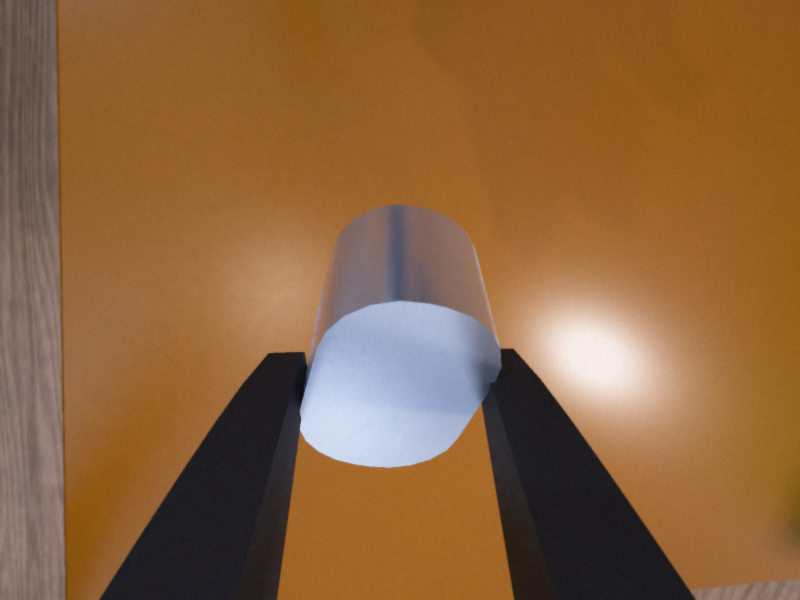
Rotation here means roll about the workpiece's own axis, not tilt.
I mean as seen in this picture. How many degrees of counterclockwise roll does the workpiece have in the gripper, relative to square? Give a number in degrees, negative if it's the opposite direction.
-17
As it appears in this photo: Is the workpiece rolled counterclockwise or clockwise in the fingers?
Clockwise
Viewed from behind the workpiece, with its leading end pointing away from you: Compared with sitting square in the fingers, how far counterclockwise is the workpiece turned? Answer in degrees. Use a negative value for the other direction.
-17
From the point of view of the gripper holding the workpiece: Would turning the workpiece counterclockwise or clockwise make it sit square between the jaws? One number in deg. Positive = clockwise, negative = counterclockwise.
-17
